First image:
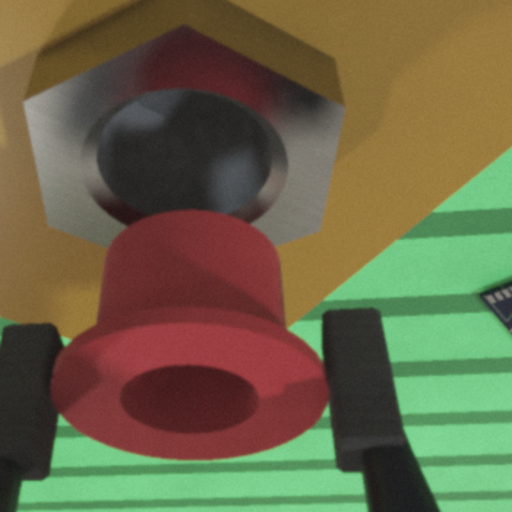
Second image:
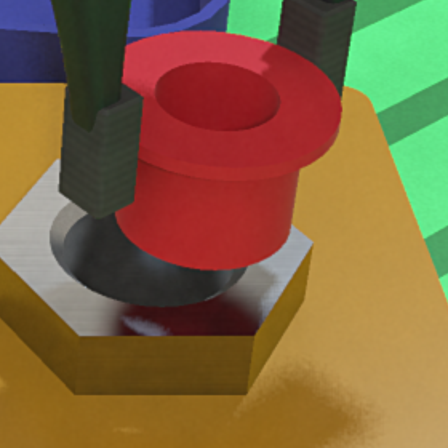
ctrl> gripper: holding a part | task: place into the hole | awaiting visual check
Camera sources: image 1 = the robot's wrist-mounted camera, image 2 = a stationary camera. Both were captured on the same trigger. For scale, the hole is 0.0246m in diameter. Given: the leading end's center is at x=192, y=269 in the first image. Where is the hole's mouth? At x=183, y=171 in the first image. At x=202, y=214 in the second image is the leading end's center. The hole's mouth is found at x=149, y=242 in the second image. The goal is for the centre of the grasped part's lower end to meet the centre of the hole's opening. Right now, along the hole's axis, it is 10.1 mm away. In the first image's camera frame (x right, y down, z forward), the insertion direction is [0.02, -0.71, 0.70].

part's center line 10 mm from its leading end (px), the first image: x=190, y=332
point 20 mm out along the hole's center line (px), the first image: x=179, y=289
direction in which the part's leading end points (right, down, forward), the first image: [0.02, -0.71, 0.70]
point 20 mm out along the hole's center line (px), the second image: x=161, y=126
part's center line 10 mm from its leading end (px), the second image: x=210, y=155
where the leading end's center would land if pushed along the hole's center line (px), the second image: x=195, y=272
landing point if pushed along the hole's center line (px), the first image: x=193, y=215
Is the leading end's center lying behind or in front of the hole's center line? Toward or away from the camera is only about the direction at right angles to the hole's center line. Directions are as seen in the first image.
behind
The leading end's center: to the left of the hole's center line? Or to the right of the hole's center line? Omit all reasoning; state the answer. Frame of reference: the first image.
right
